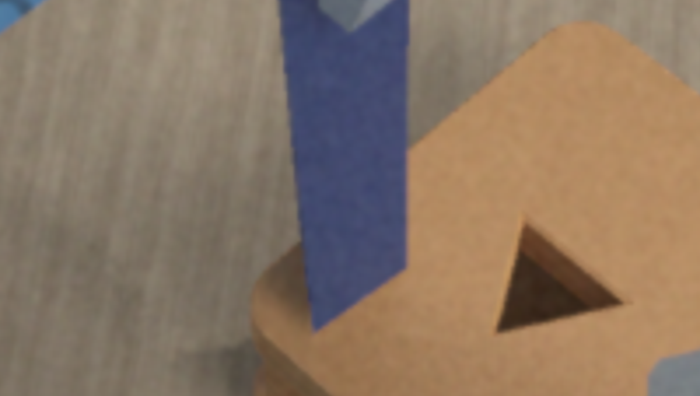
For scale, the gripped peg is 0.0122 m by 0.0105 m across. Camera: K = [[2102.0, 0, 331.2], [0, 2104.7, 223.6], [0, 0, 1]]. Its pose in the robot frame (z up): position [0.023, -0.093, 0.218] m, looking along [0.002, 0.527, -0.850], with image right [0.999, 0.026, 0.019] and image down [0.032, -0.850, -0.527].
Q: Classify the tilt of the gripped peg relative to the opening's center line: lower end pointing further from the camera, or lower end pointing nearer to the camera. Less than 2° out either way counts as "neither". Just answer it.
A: Further

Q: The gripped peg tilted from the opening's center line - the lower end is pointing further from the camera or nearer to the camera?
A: Further

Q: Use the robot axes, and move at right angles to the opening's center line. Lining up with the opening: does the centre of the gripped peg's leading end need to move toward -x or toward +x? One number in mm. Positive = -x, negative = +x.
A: -21.7

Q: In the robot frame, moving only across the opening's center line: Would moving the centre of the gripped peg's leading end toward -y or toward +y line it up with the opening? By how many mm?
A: +y, 0.6 mm

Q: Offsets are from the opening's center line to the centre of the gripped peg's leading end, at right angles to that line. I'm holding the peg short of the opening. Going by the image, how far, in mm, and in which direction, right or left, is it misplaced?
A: 21.5 mm, left

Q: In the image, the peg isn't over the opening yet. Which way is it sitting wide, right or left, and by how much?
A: Left, 21.5 mm

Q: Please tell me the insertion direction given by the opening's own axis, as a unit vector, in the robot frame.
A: [0.00, 0.00, -1.00]

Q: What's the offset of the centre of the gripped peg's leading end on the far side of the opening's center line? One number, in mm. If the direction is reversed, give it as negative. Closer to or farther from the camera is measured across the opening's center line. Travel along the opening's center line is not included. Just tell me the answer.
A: -3.0

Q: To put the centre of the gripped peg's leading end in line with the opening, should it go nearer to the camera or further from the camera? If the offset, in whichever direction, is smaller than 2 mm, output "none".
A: Further

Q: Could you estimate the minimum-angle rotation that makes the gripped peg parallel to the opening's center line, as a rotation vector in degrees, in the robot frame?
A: [-5, 3, 0]

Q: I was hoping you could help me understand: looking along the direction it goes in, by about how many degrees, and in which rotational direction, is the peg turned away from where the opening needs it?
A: 22.1° counterclockwise

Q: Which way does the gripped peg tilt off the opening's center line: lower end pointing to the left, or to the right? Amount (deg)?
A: Right, 2.0°

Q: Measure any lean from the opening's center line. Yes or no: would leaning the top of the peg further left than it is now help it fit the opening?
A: no
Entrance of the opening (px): (548, 282)
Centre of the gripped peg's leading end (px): (339, 276)
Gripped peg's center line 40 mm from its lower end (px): (328, 79)
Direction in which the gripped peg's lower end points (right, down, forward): [0.03, 0.45, 0.89]
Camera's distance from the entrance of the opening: 22.0 cm

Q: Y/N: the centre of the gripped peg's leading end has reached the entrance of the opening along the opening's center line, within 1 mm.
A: Yes
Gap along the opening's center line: 0.8 mm
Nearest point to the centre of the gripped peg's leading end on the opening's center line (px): (548, 278)
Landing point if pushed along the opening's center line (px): (339, 280)
